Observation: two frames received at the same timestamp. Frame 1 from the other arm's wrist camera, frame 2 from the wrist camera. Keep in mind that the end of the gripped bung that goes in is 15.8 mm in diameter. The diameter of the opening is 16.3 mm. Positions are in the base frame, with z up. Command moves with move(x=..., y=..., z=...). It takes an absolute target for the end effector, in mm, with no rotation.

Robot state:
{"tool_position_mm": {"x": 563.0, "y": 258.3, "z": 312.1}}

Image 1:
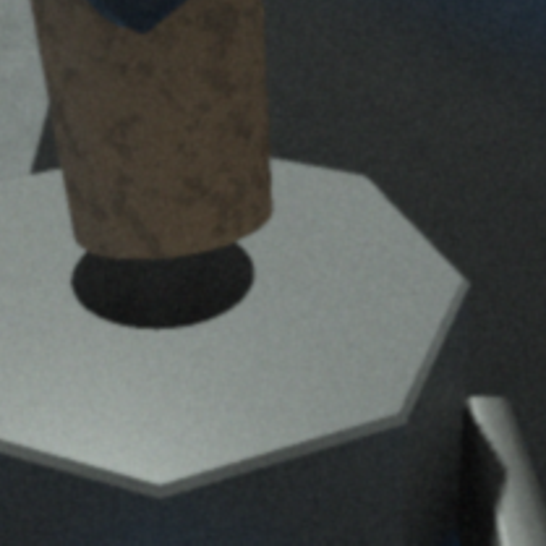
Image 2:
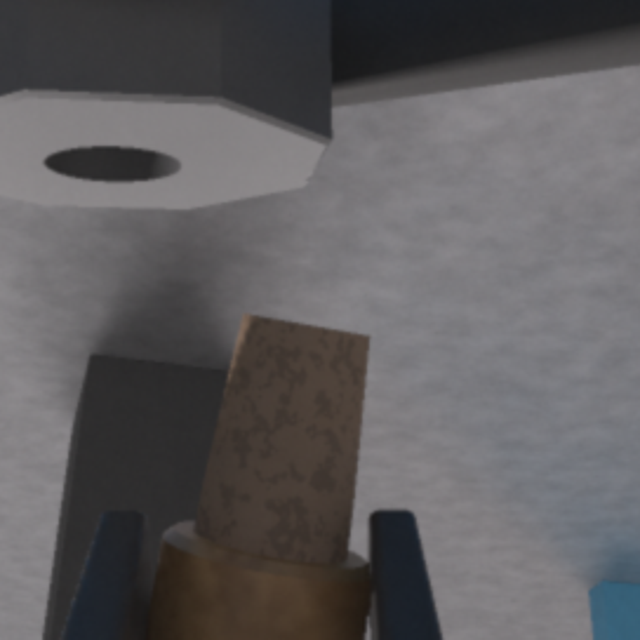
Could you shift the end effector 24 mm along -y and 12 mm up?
move(x=563.0, y=234.3, z=324.1)
